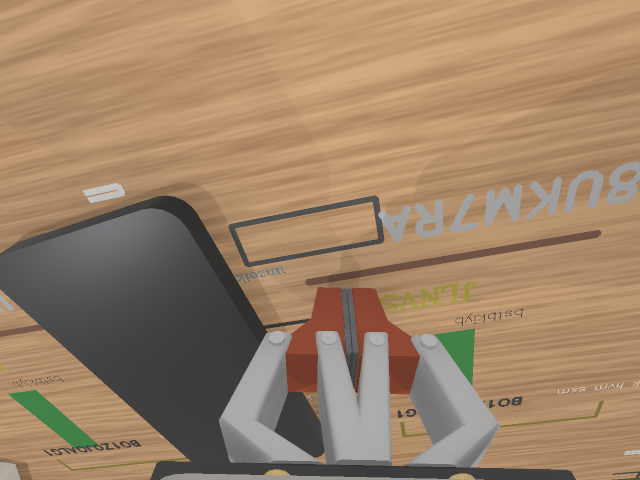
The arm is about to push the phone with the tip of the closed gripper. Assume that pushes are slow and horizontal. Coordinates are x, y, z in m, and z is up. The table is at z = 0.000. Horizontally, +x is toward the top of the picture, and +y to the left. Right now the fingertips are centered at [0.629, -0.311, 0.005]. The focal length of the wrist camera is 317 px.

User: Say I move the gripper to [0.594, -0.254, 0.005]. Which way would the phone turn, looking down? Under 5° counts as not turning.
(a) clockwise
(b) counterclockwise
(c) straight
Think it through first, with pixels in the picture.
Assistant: The push goes from [345, 306] to [211, 364].
In the picture, it goes mostly left.
The center of mass is at [197, 373].
The push's line passes through the center of mass.
Pushing left, through the center of mass, slides it with almost no turn.
Answer: c
